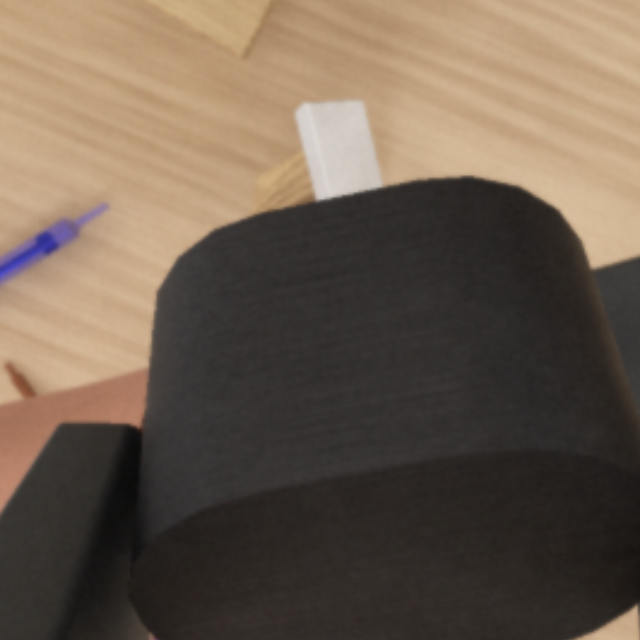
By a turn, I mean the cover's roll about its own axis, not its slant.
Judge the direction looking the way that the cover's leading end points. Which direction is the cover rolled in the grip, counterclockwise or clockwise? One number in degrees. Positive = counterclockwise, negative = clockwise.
+10
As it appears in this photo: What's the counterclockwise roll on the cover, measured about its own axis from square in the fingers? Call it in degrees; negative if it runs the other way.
+10
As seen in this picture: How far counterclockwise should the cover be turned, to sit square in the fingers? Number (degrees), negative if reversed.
-10
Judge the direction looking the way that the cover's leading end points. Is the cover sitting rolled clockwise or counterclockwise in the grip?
counterclockwise
